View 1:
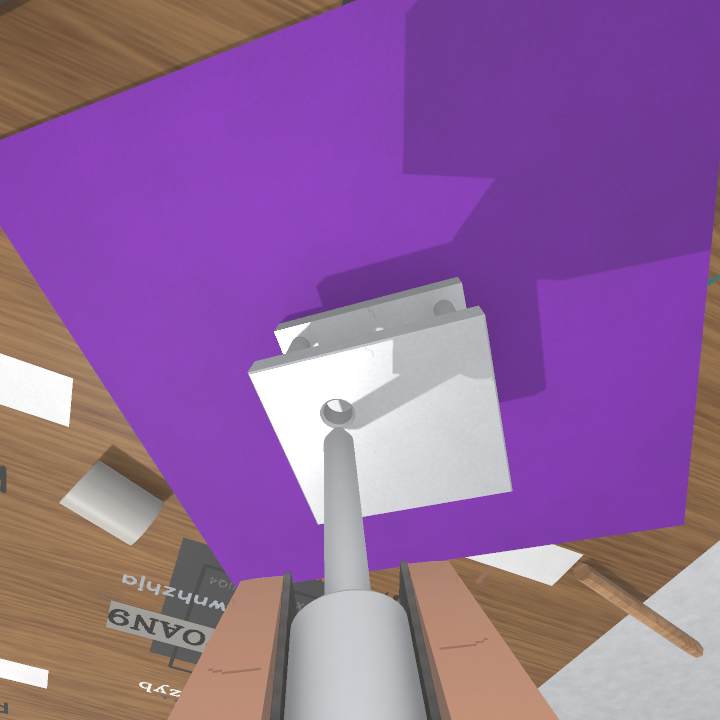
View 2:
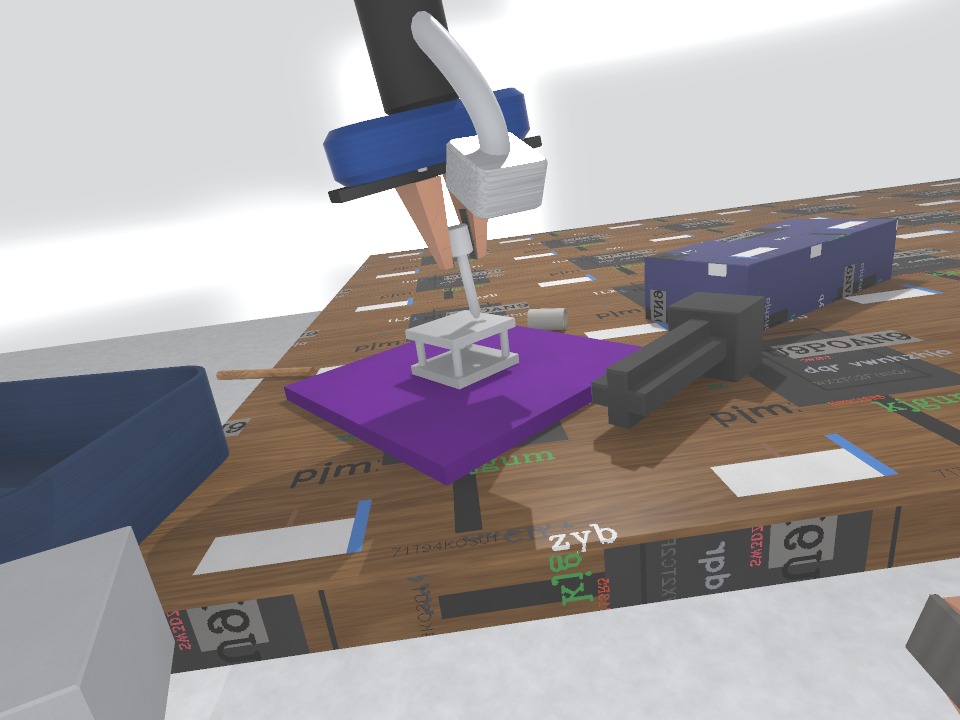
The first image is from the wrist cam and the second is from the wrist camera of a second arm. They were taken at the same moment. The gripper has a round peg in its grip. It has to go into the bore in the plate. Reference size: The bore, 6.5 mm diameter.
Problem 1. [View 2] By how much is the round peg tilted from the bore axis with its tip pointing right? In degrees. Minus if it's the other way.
+7
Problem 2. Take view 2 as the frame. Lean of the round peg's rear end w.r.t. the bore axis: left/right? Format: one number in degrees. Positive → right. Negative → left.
-7
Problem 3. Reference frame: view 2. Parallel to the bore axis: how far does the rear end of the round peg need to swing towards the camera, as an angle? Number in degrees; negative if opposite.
-4
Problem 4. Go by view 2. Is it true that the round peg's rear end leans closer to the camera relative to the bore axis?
Yes
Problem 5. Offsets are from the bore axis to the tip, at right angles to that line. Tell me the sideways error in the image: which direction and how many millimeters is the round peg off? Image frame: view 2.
Left, 2 mm
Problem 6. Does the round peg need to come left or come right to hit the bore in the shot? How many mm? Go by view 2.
Right, 2 mm
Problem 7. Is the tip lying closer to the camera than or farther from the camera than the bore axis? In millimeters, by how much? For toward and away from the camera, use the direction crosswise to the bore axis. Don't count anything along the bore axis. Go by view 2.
Farther, 3 mm
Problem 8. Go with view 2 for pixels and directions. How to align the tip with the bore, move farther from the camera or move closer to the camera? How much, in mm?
Closer, 3 mm
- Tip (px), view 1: [337, 431]
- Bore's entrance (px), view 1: [337, 414]
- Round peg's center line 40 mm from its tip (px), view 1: [349, 622]
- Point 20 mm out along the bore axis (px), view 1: [326, 479]
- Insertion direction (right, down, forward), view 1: [0.04, -0.44, 0.90]
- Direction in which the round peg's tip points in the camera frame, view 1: [-0.09, -0.43, 0.90]
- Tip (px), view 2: [477, 317]
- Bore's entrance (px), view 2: [480, 321]
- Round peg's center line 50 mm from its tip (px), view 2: [457, 237]
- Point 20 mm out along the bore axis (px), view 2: [476, 289]
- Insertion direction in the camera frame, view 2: [0.12, 0.94, 0.31]
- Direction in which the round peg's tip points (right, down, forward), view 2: [0.23, 0.90, 0.37]
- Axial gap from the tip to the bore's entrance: 2 mm
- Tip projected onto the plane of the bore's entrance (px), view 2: [477, 320]
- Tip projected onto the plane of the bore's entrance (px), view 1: [338, 426]
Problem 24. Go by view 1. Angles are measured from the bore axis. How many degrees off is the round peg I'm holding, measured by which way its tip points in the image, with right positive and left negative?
-7°
